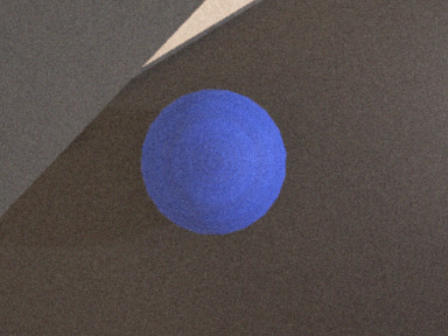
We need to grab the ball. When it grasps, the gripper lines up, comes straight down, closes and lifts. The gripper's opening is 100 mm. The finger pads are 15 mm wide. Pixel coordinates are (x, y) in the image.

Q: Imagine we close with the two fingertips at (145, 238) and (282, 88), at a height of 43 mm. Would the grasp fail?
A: No
